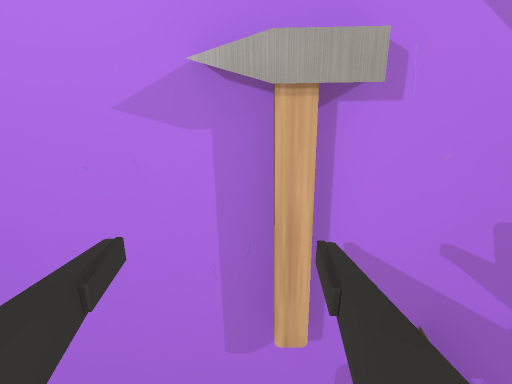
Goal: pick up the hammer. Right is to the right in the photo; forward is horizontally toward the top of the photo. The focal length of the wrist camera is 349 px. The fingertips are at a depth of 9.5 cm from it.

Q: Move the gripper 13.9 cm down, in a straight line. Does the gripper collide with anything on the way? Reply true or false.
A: true

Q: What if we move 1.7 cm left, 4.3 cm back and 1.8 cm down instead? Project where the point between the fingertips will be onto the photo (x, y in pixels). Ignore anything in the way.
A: (183, 326)

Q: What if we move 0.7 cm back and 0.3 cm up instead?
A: (220, 279)

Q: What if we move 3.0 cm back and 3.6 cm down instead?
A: (232, 267)
